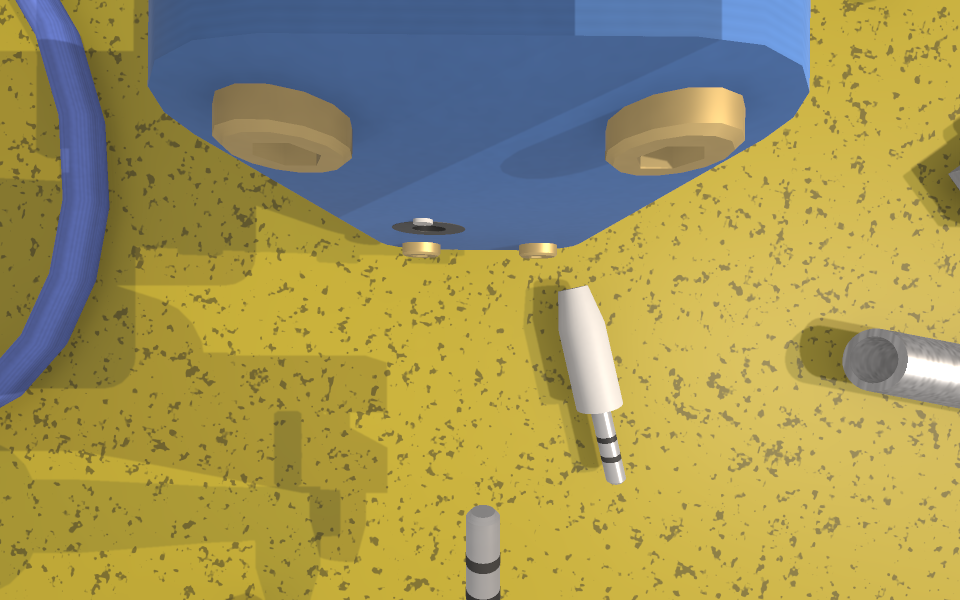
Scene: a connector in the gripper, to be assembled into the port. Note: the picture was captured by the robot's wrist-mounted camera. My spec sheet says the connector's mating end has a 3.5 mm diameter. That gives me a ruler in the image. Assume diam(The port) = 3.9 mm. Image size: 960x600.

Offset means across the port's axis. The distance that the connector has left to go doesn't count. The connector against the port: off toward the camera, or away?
toward the camera
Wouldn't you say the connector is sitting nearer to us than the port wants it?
Yes
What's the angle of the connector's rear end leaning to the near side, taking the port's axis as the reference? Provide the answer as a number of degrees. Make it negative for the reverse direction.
0
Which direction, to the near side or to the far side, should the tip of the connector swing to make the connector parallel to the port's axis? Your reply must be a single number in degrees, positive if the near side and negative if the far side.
0
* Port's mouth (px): (429, 228)
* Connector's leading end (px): (483, 511)
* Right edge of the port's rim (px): (446, 228)
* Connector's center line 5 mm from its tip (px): (483, 560)
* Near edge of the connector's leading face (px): (483, 517)
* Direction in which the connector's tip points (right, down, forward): [0.00, -1.00, 0.00]
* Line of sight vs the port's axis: 80°
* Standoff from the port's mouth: 29.6 mm
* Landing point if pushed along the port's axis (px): (485, 221)
